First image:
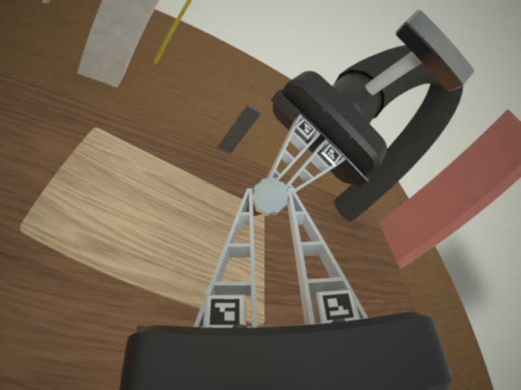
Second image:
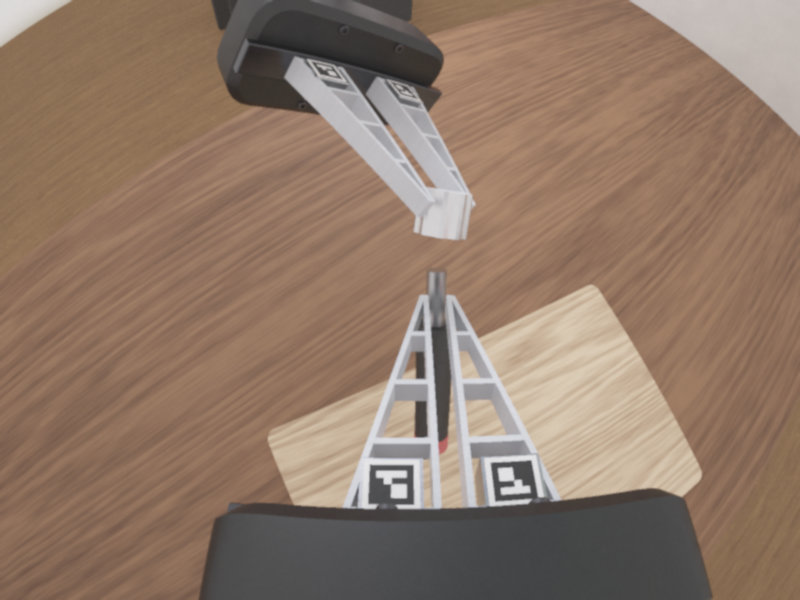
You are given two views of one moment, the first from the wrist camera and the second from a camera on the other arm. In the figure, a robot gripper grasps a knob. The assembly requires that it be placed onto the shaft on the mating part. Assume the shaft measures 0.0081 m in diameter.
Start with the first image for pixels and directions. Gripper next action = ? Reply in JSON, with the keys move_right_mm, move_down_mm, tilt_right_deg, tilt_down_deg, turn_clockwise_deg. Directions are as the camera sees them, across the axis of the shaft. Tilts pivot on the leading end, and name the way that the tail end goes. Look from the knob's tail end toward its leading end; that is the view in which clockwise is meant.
{"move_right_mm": 1.8, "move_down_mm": -0.5, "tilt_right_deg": 7, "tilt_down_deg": 3, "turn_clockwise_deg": 0}
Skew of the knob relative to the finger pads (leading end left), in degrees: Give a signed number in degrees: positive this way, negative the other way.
0
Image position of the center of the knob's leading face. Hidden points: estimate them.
(268, 199)
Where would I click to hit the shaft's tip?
(267, 200)
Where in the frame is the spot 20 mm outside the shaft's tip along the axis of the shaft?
(273, 198)
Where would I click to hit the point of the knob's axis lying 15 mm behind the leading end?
(270, 195)
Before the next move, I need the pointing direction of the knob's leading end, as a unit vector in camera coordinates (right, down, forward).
[-0.05, 0.16, 0.99]
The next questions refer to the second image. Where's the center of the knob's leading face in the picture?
(439, 234)
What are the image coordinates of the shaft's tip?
(436, 269)
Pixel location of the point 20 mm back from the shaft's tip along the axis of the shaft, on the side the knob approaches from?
(437, 219)
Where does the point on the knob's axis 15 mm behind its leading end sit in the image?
(445, 196)
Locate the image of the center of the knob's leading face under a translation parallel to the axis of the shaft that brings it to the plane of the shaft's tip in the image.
(438, 268)
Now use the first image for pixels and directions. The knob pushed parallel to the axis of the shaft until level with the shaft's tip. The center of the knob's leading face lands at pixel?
(264, 201)
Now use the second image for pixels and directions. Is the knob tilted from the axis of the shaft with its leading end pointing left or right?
left
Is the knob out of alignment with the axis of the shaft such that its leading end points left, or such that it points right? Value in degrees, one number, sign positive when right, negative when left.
-7
